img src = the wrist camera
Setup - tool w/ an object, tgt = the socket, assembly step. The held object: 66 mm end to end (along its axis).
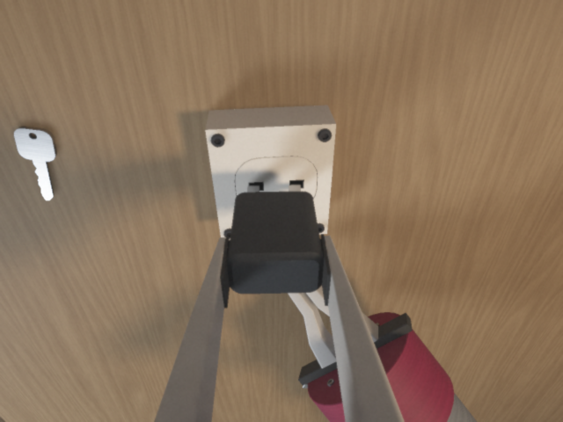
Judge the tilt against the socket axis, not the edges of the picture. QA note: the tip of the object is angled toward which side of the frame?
Right
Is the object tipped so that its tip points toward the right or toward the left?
Its tip points toward the right.
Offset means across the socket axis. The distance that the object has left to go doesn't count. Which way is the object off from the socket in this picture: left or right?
left
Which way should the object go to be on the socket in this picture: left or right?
right
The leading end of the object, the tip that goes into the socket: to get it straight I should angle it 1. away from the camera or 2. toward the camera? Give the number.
2
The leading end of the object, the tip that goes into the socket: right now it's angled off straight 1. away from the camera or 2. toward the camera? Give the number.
1
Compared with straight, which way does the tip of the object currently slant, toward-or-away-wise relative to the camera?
Away from the camera
